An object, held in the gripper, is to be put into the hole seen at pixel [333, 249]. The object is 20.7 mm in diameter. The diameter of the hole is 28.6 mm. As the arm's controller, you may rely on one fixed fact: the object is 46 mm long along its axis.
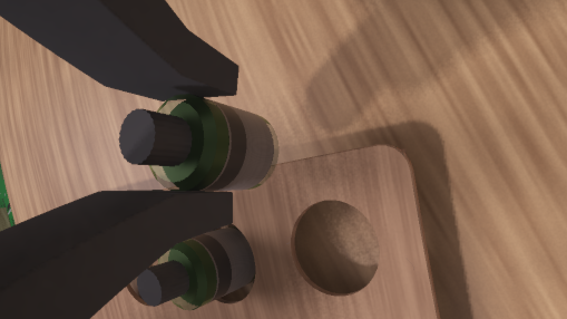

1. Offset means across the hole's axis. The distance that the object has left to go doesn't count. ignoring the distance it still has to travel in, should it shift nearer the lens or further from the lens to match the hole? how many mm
nearer the lens, 14.4 mm
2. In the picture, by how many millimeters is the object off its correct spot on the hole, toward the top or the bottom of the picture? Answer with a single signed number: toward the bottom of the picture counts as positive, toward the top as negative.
-31.4 mm
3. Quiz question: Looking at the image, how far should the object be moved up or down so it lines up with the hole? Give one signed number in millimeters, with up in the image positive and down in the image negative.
-31.4 mm
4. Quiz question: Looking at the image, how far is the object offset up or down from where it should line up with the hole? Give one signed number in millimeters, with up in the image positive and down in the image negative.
+31.4 mm
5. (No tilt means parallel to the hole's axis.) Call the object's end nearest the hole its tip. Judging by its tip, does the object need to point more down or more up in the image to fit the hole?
up
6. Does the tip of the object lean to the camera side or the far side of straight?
It leans to the far side, by 5°.
